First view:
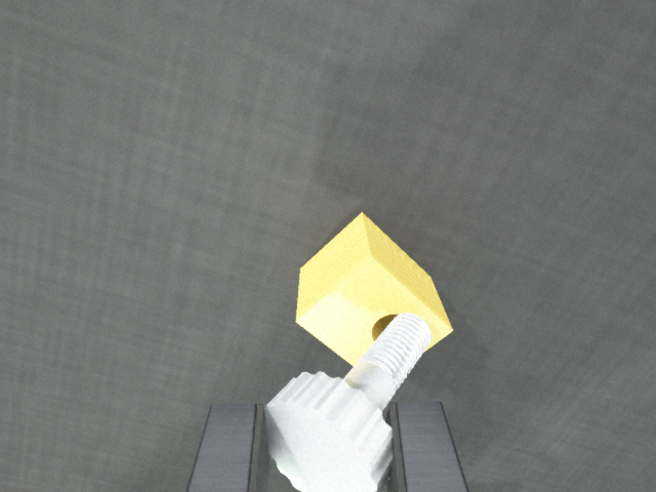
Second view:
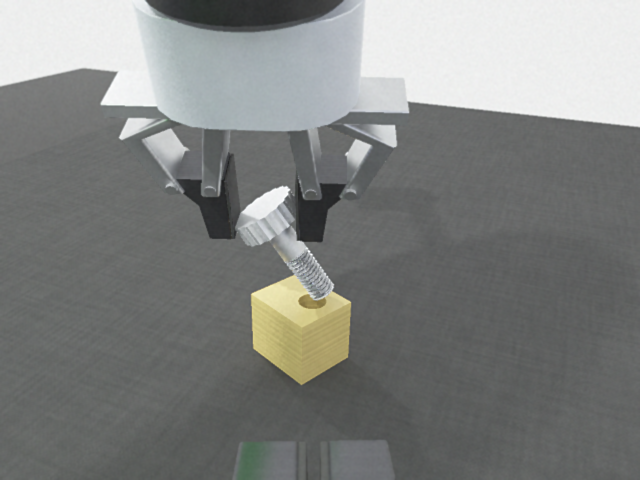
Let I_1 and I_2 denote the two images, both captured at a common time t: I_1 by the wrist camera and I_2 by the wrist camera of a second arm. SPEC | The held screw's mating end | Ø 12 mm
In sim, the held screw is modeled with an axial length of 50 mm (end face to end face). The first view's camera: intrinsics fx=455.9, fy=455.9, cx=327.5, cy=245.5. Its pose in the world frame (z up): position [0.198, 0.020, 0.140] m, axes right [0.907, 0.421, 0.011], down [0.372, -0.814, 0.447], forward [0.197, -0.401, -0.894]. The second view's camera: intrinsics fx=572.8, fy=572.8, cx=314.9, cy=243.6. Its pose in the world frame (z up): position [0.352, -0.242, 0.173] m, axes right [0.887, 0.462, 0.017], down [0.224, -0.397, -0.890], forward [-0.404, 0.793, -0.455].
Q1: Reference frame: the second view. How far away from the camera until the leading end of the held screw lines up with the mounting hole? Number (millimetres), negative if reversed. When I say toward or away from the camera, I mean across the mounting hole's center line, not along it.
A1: -3
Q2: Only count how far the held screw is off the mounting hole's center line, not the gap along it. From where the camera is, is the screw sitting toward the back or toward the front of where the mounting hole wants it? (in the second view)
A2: back
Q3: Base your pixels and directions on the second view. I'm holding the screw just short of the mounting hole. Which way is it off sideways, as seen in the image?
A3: Right.
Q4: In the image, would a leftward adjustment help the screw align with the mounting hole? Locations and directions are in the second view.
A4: Yes
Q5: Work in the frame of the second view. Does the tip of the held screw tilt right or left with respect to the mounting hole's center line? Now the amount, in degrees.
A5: Right, 33°
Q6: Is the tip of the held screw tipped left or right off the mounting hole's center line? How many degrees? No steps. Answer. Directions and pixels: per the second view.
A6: Right, 33°
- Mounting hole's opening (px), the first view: (393,332)
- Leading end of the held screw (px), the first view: (412,329)
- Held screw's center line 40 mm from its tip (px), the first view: (338,426)
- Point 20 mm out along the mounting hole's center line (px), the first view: (404,380)
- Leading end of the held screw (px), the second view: (323,291)
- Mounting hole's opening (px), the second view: (312,301)
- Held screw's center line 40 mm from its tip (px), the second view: (273,224)
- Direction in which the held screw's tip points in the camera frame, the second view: [0.54, 0.75, 0.38]
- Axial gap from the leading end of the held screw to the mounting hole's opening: 3 mm
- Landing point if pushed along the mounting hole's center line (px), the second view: (323,297)
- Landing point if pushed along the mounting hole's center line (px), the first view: (410,323)
